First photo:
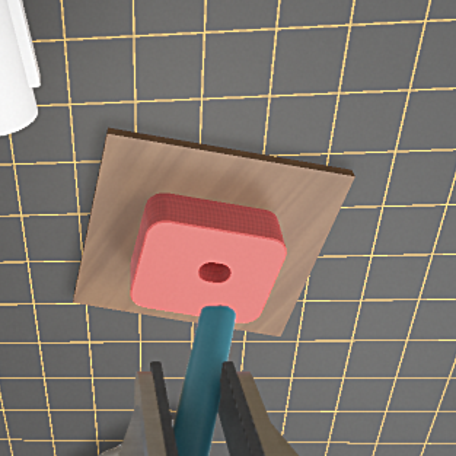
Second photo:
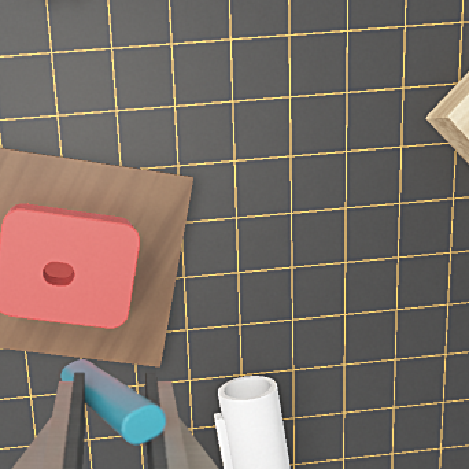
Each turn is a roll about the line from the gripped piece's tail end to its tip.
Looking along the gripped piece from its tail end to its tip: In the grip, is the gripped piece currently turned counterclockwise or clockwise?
counterclockwise

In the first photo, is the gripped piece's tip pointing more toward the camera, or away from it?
away
